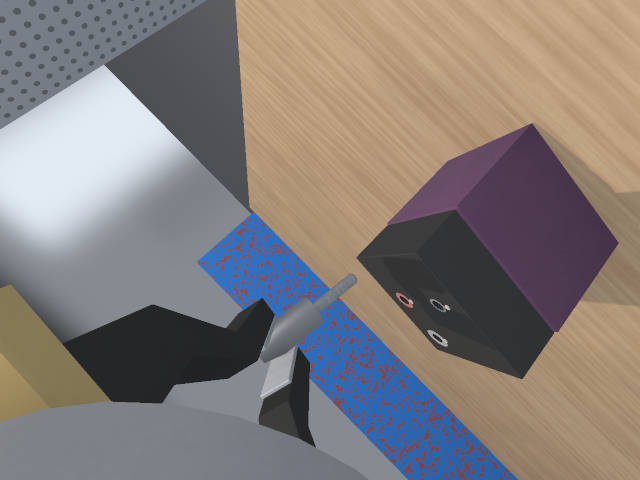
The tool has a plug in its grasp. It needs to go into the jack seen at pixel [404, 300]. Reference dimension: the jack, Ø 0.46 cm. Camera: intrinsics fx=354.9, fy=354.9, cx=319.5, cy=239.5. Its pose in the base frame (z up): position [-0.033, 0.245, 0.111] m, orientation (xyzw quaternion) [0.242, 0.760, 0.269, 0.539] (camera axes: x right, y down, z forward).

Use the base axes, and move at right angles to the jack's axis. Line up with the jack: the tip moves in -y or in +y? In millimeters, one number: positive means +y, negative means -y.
24

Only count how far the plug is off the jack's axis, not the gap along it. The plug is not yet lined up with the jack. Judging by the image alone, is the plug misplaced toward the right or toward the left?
Toward the left

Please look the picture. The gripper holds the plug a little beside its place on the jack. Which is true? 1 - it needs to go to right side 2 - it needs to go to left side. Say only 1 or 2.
1

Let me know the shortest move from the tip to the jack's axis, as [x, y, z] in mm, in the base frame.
[9.2, 24.0, 0.0]

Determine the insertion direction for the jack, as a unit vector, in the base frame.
[0.00, 0.00, -1.00]

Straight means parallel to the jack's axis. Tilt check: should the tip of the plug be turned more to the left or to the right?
left

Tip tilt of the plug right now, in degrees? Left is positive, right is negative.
-7°

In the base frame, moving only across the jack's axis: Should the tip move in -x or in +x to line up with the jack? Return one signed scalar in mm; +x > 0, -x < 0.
9

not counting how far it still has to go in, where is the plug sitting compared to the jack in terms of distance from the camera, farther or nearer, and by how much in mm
nearer, 17 mm

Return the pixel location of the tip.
(354, 277)

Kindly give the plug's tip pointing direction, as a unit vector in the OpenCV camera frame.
[0.78, -0.57, 0.26]

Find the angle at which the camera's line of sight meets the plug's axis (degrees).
74

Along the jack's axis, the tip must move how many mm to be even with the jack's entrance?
12 mm

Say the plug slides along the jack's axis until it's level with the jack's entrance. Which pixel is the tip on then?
(376, 254)

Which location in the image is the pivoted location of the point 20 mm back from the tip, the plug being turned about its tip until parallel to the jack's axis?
(314, 319)
